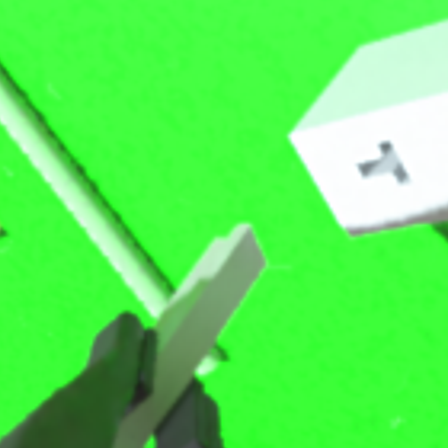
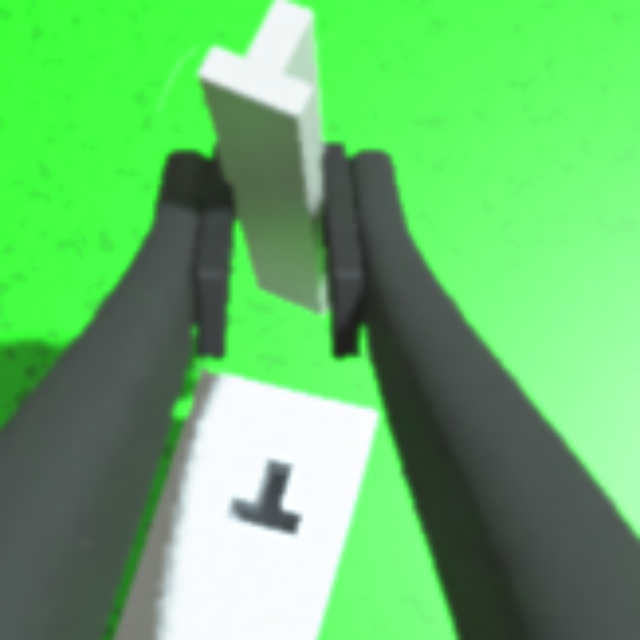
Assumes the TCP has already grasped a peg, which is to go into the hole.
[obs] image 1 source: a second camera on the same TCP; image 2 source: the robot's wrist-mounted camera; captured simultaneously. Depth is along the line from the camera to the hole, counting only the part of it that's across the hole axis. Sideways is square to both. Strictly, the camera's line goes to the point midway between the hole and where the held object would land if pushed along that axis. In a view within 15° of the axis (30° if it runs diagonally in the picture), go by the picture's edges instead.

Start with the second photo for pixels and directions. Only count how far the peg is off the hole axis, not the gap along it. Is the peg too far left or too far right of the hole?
right

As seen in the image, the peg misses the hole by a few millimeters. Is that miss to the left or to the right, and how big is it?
To the right, 4.4 mm

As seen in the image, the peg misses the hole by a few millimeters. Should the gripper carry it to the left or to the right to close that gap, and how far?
To the left, 4.4 mm

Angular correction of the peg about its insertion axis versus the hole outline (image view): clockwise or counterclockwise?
counterclockwise

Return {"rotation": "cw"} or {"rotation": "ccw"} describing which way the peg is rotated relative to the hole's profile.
{"rotation": "cw"}

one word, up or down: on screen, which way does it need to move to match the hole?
down

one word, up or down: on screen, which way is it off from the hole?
up
